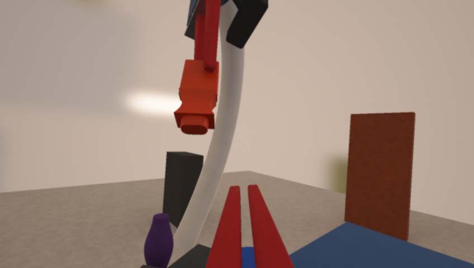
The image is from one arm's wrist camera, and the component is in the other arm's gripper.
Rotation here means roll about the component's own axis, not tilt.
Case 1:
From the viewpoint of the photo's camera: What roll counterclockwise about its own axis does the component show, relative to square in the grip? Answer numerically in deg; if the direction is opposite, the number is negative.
+27

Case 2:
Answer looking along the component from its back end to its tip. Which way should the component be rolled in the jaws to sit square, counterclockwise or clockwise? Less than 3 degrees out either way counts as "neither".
Counterclockwise
